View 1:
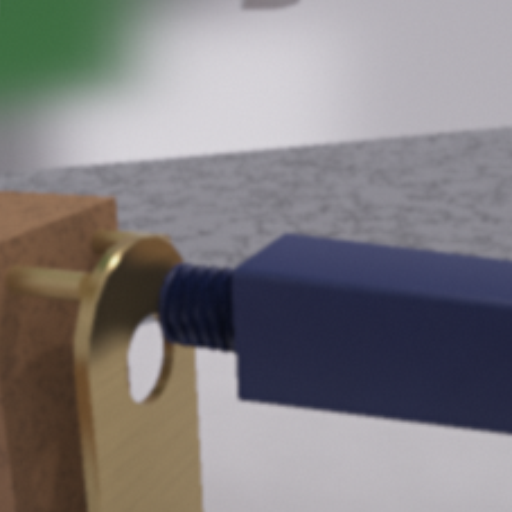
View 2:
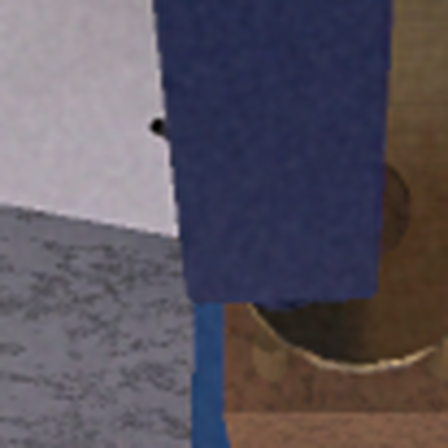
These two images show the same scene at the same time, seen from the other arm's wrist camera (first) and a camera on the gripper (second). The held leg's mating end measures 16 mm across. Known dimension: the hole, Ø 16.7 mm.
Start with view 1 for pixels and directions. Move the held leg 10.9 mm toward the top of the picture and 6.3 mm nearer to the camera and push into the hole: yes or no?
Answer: No. That move goes the wrong way. Move the held leg 10.9 mm toward the bottom of the picture and 6.3 mm nearer to the camera. Then slide it straight in.
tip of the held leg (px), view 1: (177, 303)
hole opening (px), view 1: (151, 360)
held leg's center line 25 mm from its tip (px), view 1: (305, 319)
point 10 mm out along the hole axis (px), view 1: (201, 368)
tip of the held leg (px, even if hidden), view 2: (280, 258)
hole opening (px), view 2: (352, 207)
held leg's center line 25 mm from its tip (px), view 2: (278, 185)
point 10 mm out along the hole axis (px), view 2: (355, 178)
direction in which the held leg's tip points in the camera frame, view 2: [0.01, 0.23, 0.97]
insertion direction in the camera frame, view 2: [0.01, 0.23, 0.97]
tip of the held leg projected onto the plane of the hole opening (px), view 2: (281, 259)
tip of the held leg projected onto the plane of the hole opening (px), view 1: (176, 303)
